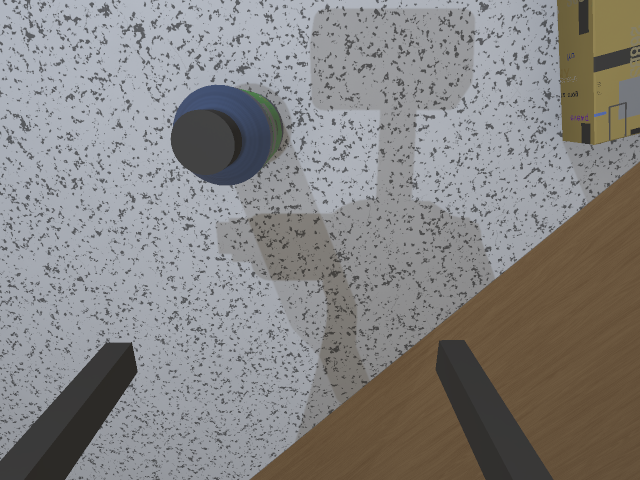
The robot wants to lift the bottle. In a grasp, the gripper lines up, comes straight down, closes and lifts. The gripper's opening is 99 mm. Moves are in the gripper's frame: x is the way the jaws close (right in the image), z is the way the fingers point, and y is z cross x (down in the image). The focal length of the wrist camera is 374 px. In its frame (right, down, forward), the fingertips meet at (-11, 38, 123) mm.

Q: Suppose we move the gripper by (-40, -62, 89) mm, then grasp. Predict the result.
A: It's held firmly, and lifts cleanly.

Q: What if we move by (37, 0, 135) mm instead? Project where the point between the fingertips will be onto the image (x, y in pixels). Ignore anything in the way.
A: (357, 229)

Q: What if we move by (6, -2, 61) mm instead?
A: (309, 272)

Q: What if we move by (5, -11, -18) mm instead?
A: (299, 362)

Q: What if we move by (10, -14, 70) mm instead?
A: (315, 243)

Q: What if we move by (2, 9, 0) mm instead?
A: (294, 378)

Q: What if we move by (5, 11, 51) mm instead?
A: (305, 307)

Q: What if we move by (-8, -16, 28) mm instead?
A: (270, 275)
